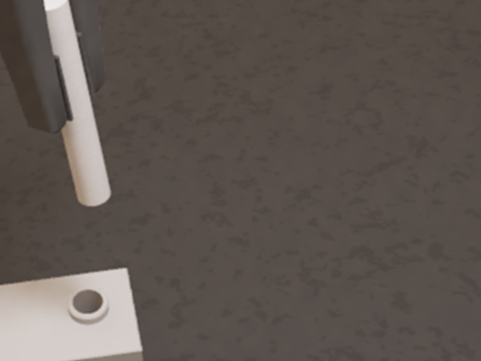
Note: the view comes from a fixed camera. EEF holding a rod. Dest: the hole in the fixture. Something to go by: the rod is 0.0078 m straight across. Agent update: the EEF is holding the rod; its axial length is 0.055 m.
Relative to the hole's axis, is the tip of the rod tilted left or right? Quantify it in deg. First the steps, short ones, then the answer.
Tip at (94, 194)
50 mm back along its center line: (53, 18)
If it were straight, that would be at (78, 27)
The difference has a component of 24.0 px left
At about 4.72 px/mm, that's 24.0 / 4.72 = 5.1 mm
Its rear end leans asin(5.1 / 50) = 6° that way, so its tip points right
Final answer: 6° right

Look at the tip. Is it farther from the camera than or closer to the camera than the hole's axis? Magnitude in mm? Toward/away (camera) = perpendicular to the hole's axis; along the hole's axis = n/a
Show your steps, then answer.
Tip at (94, 194), hole at (87, 301)
Gap along the axis ≈ 41.7 mm
Pushed straight in, it lands at (104, 309)
Its miss has a component of 9.8 px closer to the camera
Scale that way ≈ 3.12 px/mm
Offset = 9.8 / 3.12 = 3.1 mm
Final answer: 3.1 mm closer

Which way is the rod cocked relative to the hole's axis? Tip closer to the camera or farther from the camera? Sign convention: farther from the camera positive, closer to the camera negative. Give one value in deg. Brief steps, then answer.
Tip at (94, 194)
50 mm back along its center line: (53, 18)
If it were straight, that would be at (78, 27)
The difference has a component of 13.7 px farther from the camera
At about 2.91 px/mm, that's 13.7 / 2.91 = 4.7 mm
Its rear end leans asin(4.7 / 50) = 5° that way, so its tip points closer to the camera
Final answer: -5

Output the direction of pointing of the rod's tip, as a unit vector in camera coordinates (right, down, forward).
[0.18, 0.83, 0.52]
